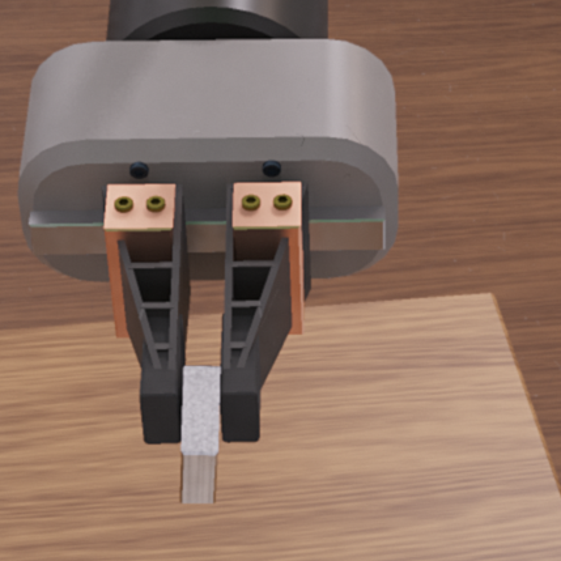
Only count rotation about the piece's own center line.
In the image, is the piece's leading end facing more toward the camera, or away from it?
toward
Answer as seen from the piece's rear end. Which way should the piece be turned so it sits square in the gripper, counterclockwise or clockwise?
clockwise
